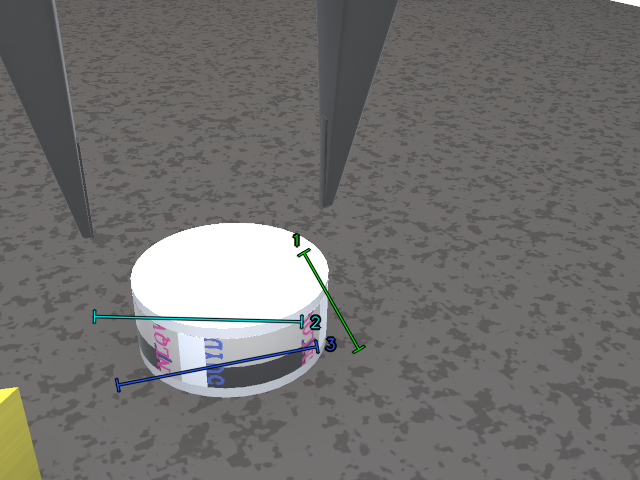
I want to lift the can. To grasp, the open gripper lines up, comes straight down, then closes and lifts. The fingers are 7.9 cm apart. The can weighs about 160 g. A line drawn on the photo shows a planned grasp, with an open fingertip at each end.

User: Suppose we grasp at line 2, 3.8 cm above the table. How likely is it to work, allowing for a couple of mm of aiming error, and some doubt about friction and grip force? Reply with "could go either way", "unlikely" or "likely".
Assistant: unlikely
